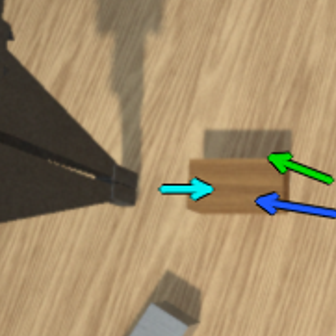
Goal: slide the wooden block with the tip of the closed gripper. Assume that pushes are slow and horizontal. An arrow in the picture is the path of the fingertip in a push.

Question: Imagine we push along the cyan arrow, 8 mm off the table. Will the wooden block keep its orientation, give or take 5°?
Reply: Yes
